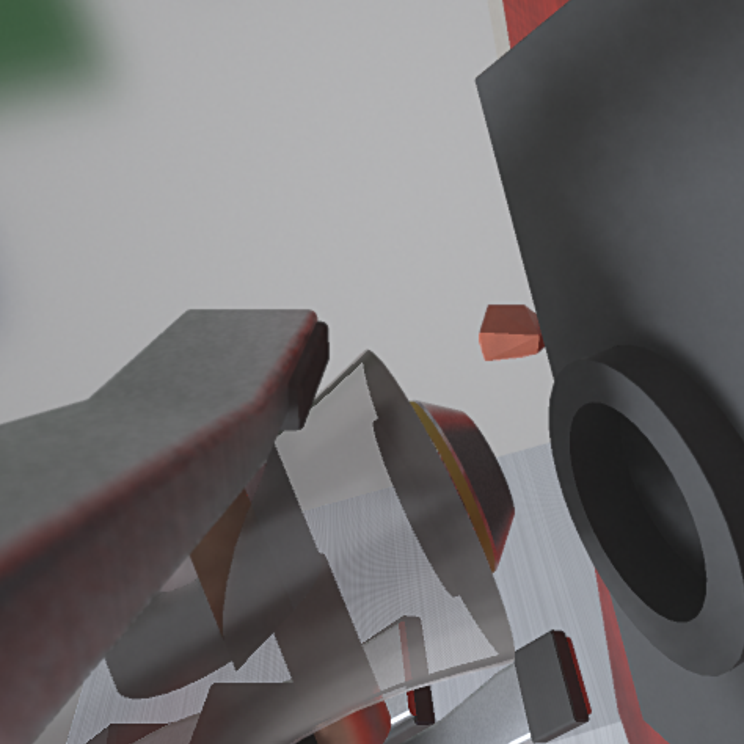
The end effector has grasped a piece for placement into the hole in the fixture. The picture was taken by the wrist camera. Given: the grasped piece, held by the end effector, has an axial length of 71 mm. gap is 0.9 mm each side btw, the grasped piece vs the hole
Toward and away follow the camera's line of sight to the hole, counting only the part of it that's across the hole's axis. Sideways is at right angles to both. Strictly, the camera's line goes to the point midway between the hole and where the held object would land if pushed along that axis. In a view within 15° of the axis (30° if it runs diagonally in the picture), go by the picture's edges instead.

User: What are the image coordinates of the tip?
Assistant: [484, 463]
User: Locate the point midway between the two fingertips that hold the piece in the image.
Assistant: [267, 531]
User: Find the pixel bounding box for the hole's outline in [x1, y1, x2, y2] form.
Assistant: [569, 402, 706, 622]
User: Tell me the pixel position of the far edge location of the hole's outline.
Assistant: [587, 518]
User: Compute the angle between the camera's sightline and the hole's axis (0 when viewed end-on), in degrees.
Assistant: 63.0°
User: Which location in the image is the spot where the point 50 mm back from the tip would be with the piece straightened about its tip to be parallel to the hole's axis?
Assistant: [142, 601]
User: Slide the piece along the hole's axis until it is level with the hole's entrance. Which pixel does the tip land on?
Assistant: [550, 436]
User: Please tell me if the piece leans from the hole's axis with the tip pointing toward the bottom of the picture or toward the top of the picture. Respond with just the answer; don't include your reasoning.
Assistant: up
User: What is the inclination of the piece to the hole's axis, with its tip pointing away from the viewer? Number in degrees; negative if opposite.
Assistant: -5.9
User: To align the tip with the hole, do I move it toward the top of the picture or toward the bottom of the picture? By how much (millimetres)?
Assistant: down, 13.1 mm
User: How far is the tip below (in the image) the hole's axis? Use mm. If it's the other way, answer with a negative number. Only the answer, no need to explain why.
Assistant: -13.1
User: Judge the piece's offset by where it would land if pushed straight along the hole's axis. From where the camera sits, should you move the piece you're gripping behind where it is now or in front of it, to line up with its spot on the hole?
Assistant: In front
